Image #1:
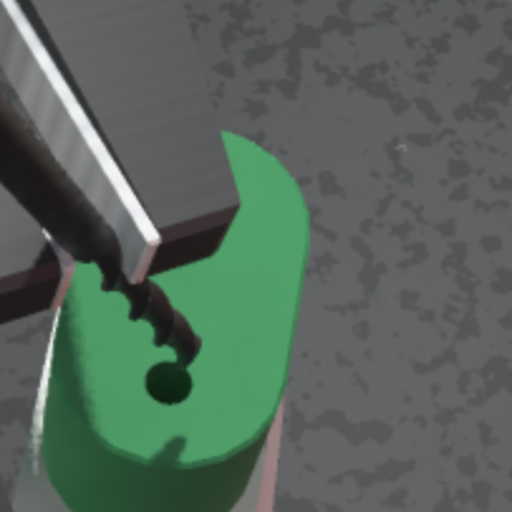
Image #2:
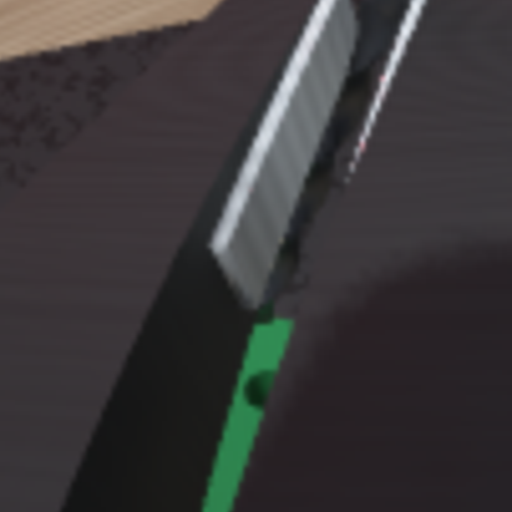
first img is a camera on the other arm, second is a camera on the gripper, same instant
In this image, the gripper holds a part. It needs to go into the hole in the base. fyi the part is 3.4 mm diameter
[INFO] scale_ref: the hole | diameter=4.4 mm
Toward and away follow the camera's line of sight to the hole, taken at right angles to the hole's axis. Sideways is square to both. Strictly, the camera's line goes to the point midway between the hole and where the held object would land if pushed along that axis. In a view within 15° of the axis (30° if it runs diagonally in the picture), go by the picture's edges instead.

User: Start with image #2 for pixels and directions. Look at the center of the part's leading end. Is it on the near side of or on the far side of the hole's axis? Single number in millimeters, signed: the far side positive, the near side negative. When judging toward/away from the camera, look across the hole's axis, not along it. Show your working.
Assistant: Image #2: leading end at [253, 317], hole at [267, 389]
Image #1: leading end at [188, 353], hole at [168, 382]
Let g be the gap along the axis, d the offset away from image #2's camera, and s the offset to the right in image #2
s ≈ 0.5 mm
In image #2 it looks 6.0 mm out along the axis: 0.63 g + 0.78 d = 6.0
In image #1 it looks 1.0 mm across the axis (right is positive): 0.94 d - 0.35 s = 1.0
Solving: g = 8.0 mm, d = 1.3 mm
So: +1.3

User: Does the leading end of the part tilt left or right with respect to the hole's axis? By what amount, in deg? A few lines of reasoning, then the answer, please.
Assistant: Leading end at [253, 317]
30 mm back along its center line: [366, 48]
If it were straight, that would be at [191, 14]
The difference has a component of 165.1 px right
At about 14.55 px/mm, that's 165.1 / 14.55 = 11.3 mm
Its back end leans asin(11.3 / 30) = 22° that way, so its leading end points left
So: Left, 22 degrees
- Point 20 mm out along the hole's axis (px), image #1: [198, 271]
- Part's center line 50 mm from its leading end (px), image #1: [19, 161]
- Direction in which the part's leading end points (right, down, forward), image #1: [0.22, 0.14, 0.96]
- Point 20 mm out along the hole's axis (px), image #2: [225, 225]
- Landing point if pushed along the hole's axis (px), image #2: [269, 378]
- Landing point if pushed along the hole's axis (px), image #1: [176, 394]
